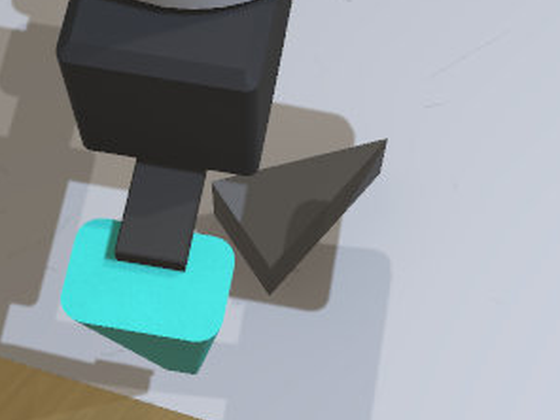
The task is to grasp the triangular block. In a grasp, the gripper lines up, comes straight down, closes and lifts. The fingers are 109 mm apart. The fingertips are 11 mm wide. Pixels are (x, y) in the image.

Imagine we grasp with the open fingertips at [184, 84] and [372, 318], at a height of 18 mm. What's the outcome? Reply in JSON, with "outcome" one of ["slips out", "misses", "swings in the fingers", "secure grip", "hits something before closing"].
{"outcome": "secure grip"}
